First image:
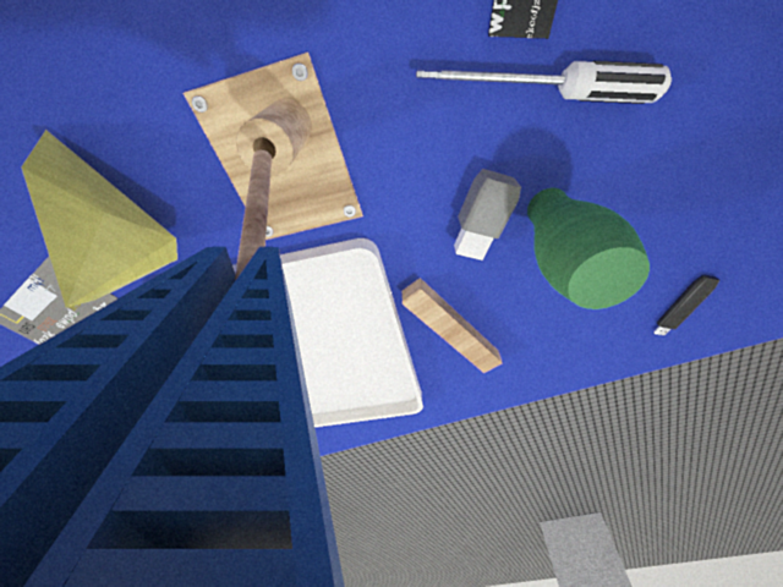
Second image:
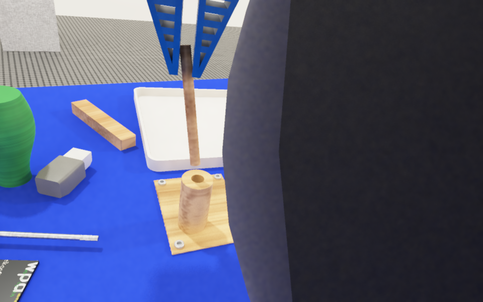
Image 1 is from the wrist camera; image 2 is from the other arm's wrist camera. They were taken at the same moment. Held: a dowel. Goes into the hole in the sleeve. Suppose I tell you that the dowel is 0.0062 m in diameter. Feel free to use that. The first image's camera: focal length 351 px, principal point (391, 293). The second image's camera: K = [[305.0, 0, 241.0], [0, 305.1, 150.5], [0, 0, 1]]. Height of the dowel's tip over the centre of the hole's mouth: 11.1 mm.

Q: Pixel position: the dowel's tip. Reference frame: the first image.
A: (262, 158)
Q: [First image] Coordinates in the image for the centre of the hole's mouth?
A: (264, 149)
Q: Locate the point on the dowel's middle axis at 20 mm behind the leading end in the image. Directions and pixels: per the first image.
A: (258, 193)
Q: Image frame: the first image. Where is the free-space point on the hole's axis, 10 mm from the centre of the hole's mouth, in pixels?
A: (256, 157)
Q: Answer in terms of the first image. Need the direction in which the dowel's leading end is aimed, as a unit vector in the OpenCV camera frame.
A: [-0.17, -0.76, 0.62]
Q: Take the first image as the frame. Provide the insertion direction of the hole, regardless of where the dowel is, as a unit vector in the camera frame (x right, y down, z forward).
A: [0.00, -0.62, 0.79]
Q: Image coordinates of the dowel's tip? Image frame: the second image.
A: (195, 164)
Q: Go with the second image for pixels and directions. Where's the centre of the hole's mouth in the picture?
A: (197, 178)
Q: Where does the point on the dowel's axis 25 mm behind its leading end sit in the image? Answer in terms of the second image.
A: (191, 125)
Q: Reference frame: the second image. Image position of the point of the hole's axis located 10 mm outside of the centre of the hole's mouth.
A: (199, 165)
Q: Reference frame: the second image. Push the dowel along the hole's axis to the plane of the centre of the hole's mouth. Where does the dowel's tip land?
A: (193, 178)
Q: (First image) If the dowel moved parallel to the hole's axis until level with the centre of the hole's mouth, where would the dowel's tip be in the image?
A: (271, 149)
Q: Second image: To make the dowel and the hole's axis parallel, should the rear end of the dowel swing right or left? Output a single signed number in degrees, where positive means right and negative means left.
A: 11
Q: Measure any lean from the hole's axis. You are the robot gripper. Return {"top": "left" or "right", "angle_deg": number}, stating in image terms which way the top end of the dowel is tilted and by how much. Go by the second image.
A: {"top": "left", "angle_deg": 11}
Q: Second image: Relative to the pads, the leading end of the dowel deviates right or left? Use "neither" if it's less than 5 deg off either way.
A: right
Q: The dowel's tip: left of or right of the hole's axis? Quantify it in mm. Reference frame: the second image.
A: 2.5 mm left
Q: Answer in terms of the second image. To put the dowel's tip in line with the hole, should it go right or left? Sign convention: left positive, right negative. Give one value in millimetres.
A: -2.5
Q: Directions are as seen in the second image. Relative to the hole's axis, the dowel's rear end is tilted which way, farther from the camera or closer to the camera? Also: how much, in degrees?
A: 12 deg farther
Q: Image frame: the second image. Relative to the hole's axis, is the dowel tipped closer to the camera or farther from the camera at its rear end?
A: farther
